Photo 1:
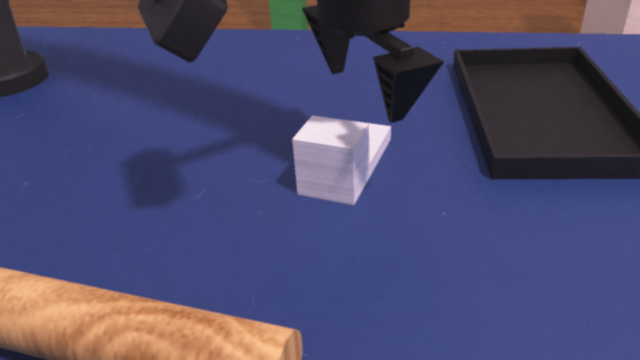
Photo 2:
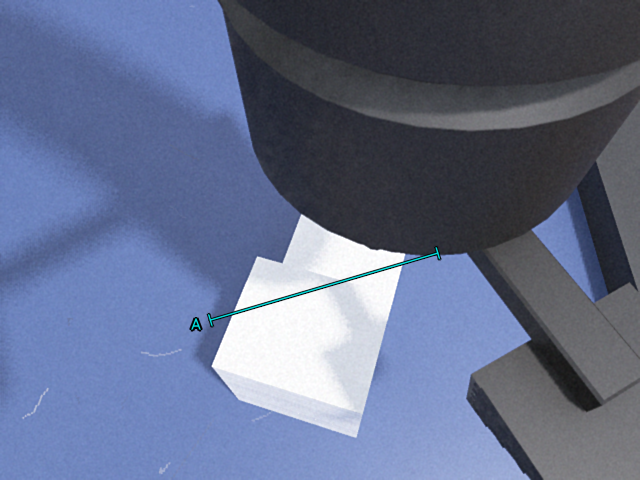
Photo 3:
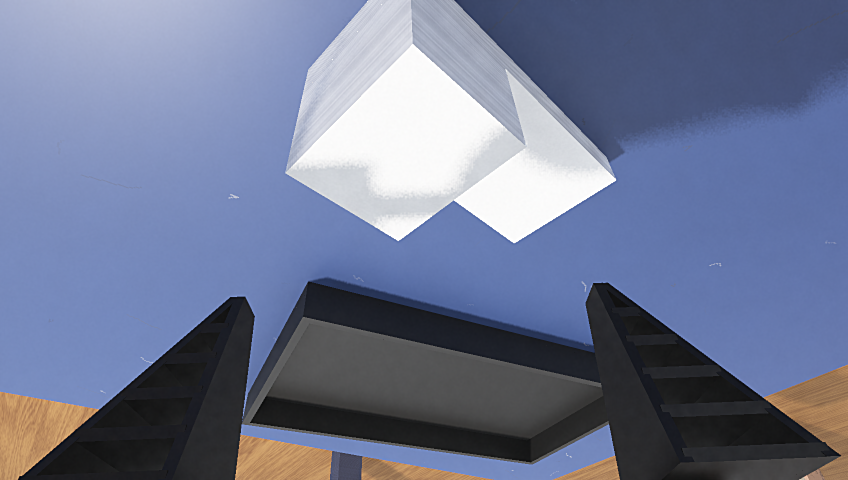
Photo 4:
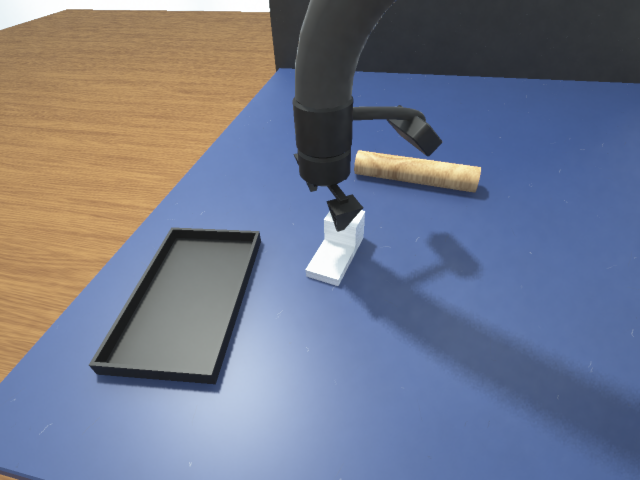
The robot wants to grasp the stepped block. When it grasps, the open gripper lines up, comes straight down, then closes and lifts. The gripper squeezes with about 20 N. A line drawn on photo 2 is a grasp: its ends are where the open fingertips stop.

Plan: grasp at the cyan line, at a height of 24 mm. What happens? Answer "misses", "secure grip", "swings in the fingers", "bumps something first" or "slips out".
slips out
